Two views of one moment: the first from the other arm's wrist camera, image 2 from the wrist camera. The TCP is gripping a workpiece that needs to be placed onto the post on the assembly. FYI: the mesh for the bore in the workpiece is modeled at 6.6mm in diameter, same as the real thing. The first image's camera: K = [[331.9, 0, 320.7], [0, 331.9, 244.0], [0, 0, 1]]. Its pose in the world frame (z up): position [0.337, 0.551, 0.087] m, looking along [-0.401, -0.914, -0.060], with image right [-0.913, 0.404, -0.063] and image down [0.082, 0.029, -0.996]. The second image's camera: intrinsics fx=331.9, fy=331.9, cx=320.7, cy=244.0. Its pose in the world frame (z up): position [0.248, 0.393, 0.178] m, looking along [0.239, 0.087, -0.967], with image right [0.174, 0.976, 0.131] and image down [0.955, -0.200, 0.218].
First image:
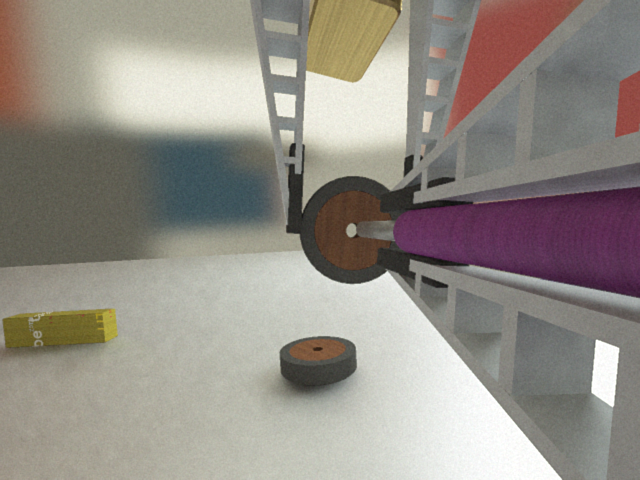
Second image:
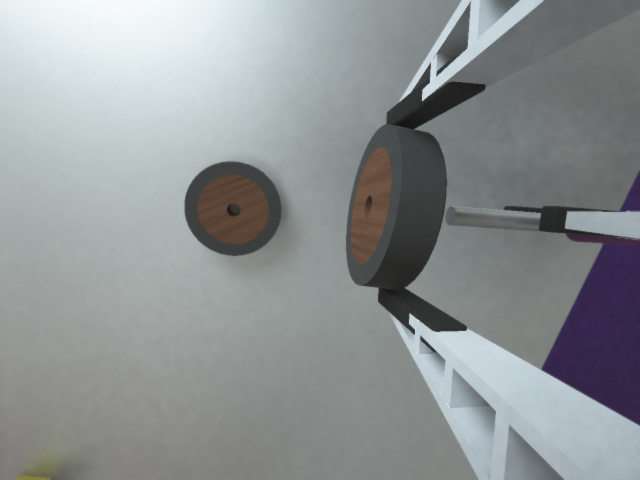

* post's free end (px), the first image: (363, 229)
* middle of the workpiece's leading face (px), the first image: (354, 230)
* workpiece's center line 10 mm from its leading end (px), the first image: (350, 230)
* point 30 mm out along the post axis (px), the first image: (345, 228)
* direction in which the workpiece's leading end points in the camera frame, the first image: [0.07, 0.06, -1.00]
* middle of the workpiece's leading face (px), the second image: (405, 212)
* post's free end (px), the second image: (450, 215)
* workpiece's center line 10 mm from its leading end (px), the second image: (373, 207)
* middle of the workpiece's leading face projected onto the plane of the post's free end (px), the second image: (449, 215)
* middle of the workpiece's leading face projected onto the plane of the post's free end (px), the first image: (363, 231)
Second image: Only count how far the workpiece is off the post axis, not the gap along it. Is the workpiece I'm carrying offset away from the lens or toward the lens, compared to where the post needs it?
It's offset away from the lens.
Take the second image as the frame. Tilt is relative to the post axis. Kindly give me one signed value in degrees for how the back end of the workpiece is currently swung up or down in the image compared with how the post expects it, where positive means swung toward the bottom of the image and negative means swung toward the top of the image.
-5°
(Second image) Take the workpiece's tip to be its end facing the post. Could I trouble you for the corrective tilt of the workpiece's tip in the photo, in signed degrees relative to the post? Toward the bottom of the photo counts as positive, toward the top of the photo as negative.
-5°
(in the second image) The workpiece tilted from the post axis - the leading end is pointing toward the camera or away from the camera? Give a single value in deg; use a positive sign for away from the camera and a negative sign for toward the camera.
0
